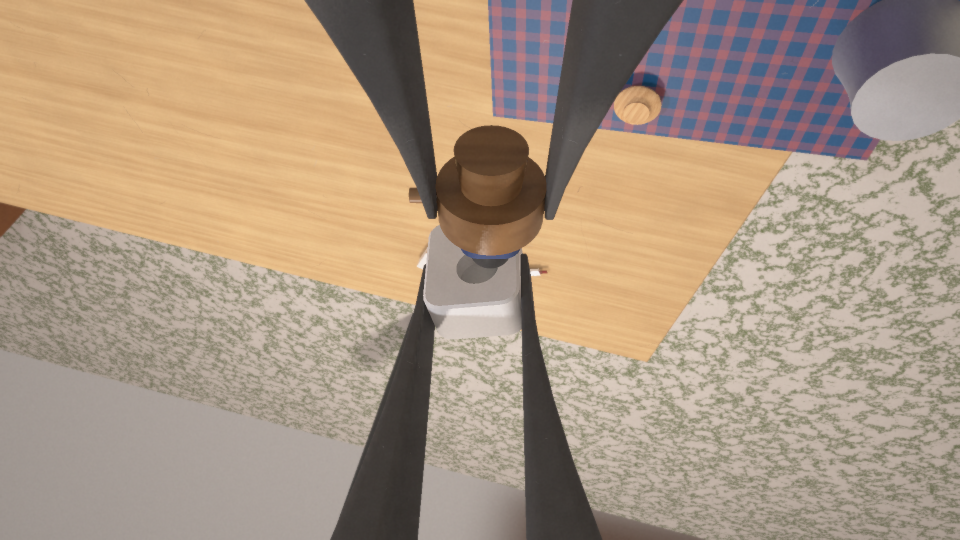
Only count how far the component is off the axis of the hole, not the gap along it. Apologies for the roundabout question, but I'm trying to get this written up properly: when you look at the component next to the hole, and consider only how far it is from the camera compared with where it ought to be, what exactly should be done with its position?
Move it farther from the camera
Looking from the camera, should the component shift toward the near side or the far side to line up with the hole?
Far side
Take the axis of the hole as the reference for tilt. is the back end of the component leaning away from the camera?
no
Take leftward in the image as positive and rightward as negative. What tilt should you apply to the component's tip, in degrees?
-9°
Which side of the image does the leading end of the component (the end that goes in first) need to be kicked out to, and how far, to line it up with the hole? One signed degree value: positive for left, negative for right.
-9°
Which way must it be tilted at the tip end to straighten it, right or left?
right
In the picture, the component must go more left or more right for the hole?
More left
